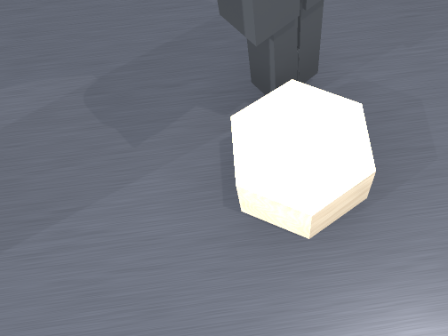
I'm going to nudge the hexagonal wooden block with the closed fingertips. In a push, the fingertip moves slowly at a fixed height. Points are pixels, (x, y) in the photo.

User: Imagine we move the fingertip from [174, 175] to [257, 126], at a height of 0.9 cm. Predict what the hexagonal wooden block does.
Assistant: It slides, and turns clockwise by about 35° (seen from above).
